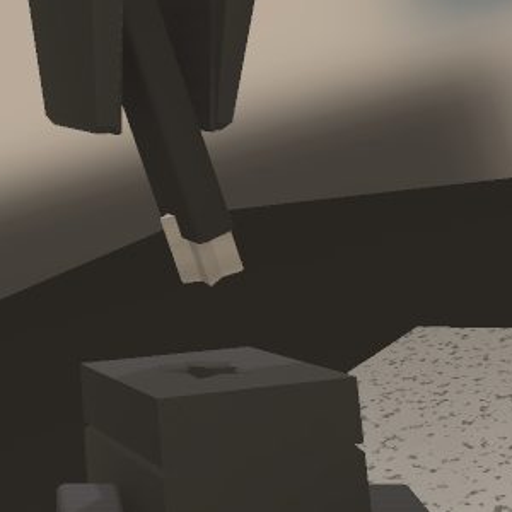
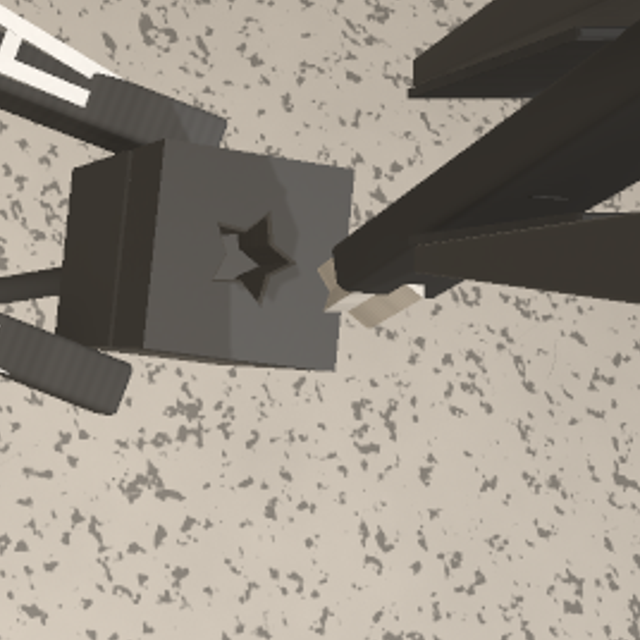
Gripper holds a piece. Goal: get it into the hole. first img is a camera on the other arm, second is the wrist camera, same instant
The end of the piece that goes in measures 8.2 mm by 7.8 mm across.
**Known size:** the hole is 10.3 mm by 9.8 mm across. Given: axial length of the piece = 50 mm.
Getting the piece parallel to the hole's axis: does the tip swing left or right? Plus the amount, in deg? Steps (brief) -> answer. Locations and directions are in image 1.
Tip at [214, 272]
30 mm back along its center line: [139, 55]
If it were straight, that would be at [194, 44]
The difference has a component of 54.3 px left
At about 7.69 px/mm, that's 54.3 / 7.69 = 7.1 mm
Its rear end leans asin(7.1 / 30) = 14° that way, so its tip points right
Answer: 14° left

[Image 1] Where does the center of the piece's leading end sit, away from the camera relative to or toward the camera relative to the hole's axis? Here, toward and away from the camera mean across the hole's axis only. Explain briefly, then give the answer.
Image 1: tip at [214, 272], hole at [208, 369]
Image 2: tip at [350, 293], hole at [251, 256]
Let g be the gap along the axis, d the offset away from image 1's camera, and s the offset to the right in image 1
s ≈ 1.7 mm
In image 1 it looks 11.7 mm out along the axis: 0.99 g + 0.17 d = 11.7
In image 2 it looks 5.1 mm across the axis (down is positive): 0.62 d + 0.78 s = 5.1
Solving: g = 10.8 mm, d = 6.1 mm
Answer: Away

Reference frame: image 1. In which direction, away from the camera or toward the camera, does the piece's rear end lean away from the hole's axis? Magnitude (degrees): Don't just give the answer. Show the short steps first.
If it were straight, the piece would be seen about 85° from end-on
It's seen about 69° from end-on
Its rear end leans 85 - 69 = 16° toward the camera, so its tip points away from the camera
Answer: 16° toward
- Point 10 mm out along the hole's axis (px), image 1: [201, 284]
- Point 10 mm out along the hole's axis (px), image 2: [310, 250]
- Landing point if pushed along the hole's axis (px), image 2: [283, 296]
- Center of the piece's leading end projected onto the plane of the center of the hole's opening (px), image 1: [221, 360]

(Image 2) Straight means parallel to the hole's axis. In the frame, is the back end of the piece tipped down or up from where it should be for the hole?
up
